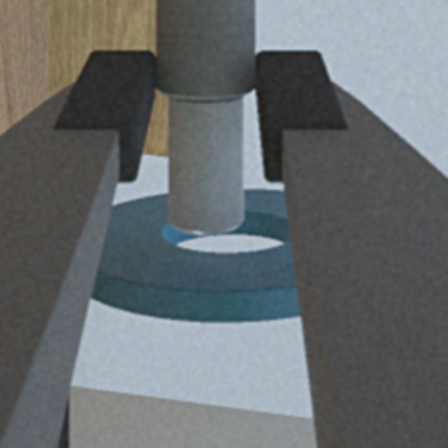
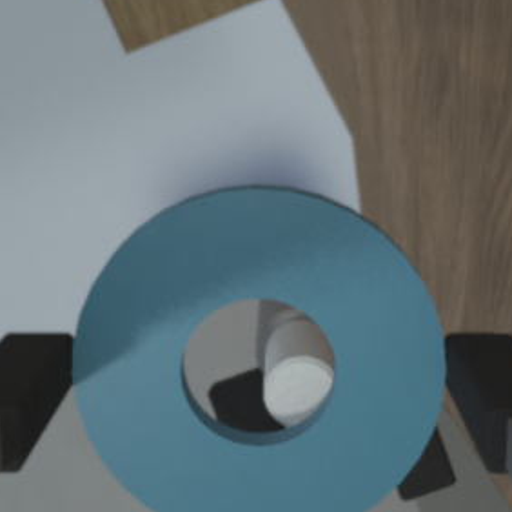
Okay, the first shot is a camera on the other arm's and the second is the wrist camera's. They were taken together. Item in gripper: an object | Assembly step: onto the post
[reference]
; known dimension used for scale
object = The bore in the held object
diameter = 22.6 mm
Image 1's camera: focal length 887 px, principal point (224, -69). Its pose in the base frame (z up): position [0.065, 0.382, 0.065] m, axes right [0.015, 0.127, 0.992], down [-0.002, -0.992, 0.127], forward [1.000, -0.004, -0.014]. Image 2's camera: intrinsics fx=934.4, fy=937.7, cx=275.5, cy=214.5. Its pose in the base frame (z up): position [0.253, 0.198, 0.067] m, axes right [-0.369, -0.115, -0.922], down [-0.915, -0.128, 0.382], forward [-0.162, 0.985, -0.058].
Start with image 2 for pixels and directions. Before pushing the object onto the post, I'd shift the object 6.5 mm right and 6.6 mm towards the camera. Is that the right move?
Not yet. That move goes the wrong way. Tilt the object's tail end 2° towards the camera, pivoting on its leading end. Move the object 6.5 mm right and 6.6 mm away from the camera. Then guide it straight on.
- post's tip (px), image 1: (205, 223)
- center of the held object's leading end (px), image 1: (229, 229)
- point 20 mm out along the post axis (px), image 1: (205, 351)
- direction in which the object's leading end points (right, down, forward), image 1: [-0.02, -1.00, 0.03]
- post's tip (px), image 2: (302, 395)
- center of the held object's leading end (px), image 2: (259, 362)
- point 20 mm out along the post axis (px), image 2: (306, 450)
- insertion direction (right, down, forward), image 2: [0.00, -0.18, 0.98]
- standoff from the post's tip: 3.8 mm
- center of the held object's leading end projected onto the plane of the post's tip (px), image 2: (259, 354)
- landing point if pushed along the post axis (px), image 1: (229, 206)
